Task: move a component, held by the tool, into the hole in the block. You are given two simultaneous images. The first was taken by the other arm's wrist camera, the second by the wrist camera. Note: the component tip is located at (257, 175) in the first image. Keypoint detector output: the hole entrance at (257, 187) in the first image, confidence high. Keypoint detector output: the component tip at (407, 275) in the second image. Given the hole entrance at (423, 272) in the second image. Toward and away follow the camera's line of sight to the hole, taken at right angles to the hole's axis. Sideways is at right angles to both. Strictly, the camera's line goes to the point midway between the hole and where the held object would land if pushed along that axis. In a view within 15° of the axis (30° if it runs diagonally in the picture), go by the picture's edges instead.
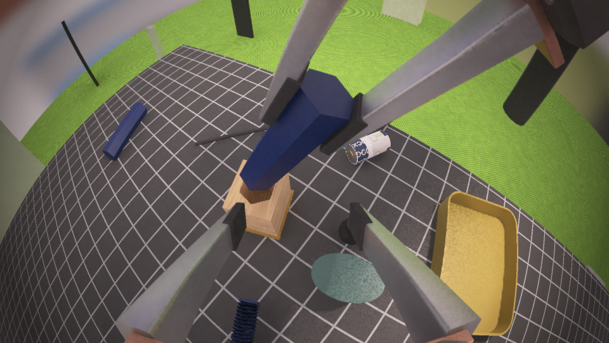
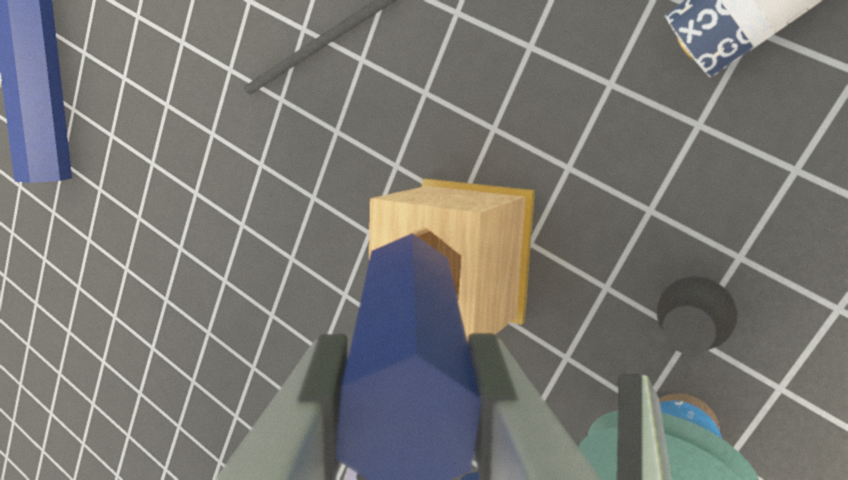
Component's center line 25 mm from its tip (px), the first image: (267, 163)
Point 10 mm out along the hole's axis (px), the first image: (255, 181)
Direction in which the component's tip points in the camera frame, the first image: [-0.46, 0.36, 0.81]
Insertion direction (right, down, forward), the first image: [0.02, 0.53, 0.85]
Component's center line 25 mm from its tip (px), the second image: (407, 298)
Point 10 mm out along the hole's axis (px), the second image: (410, 278)
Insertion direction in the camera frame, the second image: [0.47, -0.17, 0.87]
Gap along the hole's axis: 16.6 mm
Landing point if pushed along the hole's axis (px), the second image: (429, 265)
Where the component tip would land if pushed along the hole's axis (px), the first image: (260, 184)

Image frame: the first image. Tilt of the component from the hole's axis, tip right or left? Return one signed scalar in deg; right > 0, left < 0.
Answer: -23

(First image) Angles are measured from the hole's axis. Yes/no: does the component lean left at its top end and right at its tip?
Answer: no

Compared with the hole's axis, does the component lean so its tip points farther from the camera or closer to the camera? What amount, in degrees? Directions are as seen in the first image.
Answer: 19 deg farther

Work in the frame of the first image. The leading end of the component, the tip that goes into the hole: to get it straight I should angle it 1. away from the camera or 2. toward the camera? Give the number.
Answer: 2

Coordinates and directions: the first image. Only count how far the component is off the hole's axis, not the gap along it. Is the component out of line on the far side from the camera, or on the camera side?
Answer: On the far side from the camera, 0.9 mm.

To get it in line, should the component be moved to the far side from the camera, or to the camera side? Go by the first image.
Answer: To the camera side, 0.9 mm.

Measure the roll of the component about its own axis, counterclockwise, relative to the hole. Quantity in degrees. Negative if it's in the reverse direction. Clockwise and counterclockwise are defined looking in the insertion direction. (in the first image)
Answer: -4

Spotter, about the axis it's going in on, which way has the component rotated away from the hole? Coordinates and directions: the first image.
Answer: Clockwise

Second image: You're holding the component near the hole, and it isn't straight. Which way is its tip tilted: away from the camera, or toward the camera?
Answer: away

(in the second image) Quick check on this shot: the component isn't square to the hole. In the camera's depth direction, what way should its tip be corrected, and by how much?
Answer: Toward the camera, 26°
